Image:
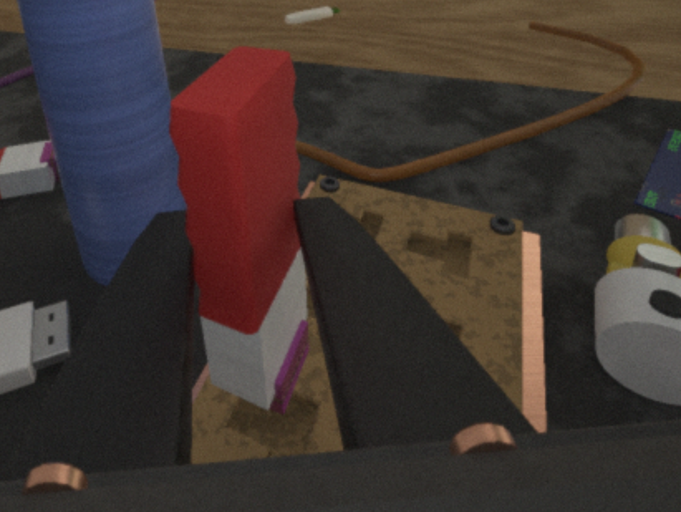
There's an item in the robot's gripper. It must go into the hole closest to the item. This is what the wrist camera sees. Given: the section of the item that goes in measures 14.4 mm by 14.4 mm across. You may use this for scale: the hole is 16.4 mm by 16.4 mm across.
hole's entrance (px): (269, 422)
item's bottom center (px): (264, 369)
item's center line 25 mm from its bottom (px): (255, 278)
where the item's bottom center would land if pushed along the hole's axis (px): (267, 410)
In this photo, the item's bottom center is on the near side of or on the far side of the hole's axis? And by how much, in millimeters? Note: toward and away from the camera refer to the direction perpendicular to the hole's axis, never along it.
2.5 mm to the far side
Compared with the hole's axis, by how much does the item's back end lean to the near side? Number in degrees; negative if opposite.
0
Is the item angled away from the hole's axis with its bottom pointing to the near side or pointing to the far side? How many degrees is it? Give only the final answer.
0°
